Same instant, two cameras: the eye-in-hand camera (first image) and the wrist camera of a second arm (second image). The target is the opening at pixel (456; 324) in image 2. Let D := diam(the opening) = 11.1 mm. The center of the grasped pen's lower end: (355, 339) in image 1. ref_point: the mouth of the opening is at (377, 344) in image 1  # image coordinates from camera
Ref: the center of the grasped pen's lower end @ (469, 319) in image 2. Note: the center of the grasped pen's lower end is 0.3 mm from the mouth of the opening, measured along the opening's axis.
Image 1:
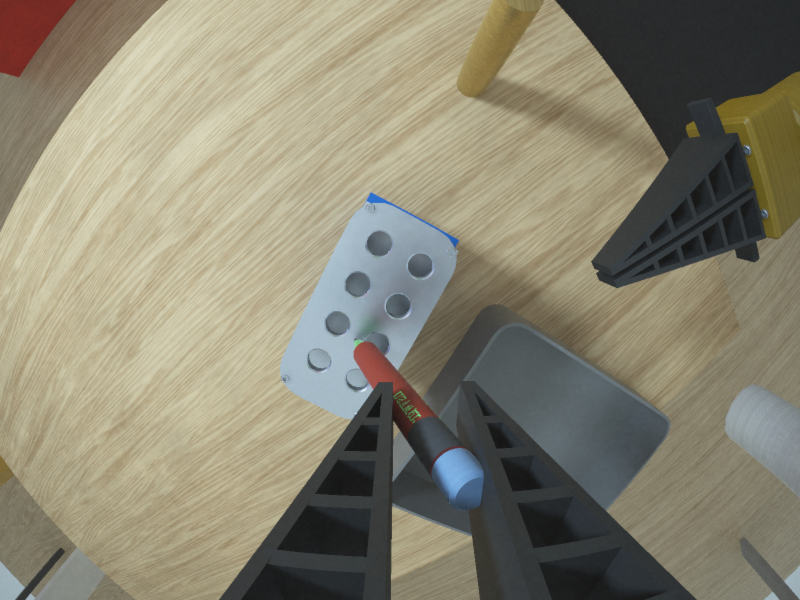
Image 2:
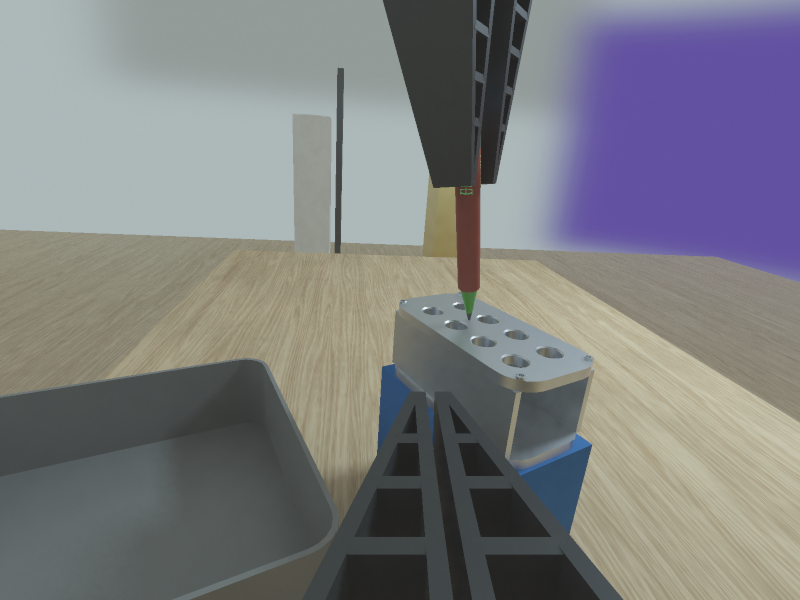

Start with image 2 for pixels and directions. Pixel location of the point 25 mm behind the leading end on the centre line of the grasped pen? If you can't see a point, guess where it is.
(468, 278)

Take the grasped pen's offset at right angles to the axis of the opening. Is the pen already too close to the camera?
No

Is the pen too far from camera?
Yes

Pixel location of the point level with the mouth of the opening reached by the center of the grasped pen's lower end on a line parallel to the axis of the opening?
(469, 320)

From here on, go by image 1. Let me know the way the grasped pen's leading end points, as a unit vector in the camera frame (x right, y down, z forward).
[-0.32, -0.19, 0.93]

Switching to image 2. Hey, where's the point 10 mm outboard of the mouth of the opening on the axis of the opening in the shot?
(458, 306)

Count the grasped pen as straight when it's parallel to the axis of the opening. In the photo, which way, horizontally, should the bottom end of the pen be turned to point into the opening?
Left

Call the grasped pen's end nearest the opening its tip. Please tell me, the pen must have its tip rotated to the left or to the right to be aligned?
To the left.

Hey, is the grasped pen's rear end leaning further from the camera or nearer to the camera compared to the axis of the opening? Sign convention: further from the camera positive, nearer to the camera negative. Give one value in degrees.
-17.3

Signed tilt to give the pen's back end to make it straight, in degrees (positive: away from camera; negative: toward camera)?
+17.3°

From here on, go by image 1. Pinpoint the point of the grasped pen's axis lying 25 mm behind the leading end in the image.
(368, 357)

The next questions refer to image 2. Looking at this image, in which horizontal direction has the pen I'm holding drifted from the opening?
To the right.

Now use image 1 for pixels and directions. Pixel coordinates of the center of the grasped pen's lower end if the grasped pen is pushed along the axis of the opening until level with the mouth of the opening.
(355, 339)

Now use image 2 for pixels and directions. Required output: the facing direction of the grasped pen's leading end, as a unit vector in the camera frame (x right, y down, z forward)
[0.10, 0.81, 0.57]

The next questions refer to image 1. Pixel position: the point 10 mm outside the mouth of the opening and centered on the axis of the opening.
(375, 352)

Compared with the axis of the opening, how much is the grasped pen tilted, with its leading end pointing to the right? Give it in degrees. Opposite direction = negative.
-17.6

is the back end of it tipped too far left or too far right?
right

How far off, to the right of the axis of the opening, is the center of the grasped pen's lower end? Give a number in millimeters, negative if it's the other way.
-10.2

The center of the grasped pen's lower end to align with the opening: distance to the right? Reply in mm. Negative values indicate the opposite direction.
10.2
